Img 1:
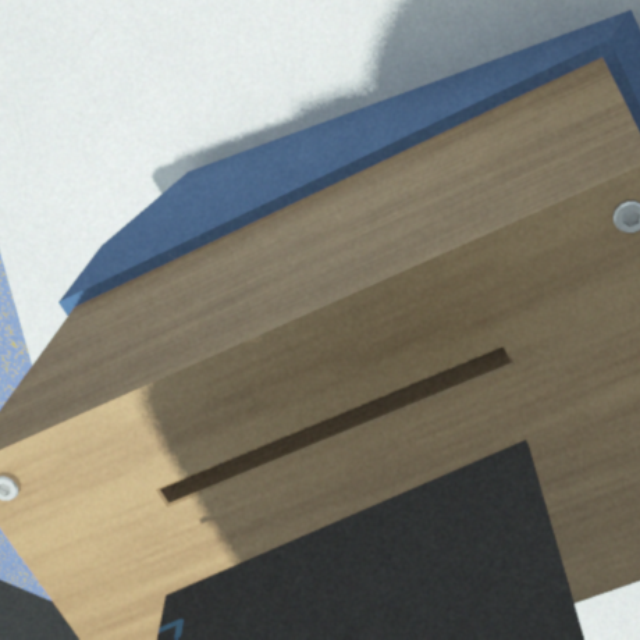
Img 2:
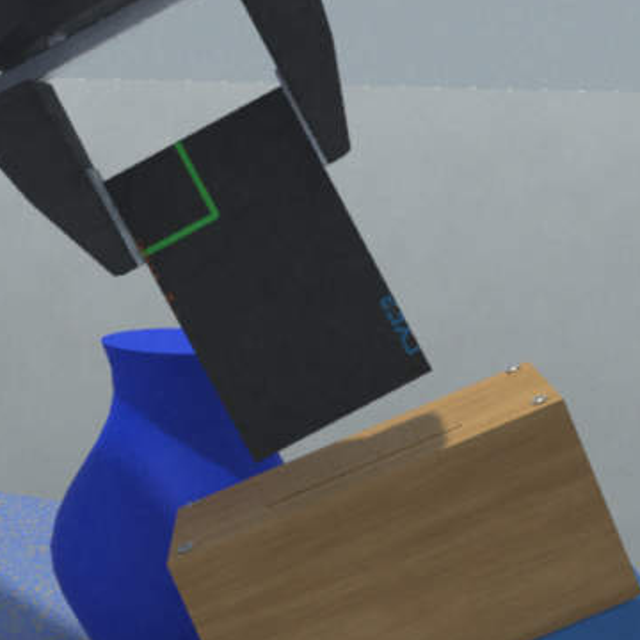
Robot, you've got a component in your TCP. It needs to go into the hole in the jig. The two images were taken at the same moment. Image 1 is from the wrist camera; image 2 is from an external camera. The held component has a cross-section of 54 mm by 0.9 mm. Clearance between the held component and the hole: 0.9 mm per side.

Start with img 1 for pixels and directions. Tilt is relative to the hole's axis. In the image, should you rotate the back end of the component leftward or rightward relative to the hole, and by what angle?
Leftward, 5.8°
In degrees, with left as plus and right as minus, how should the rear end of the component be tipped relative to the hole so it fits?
+5.8°
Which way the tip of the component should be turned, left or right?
It should be turned to the right.
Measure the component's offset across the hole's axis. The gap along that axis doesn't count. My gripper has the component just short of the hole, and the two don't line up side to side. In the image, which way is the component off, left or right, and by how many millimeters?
Right, 4.1 mm
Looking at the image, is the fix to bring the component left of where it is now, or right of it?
The fix is to bring it left.
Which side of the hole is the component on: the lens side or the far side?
the far side
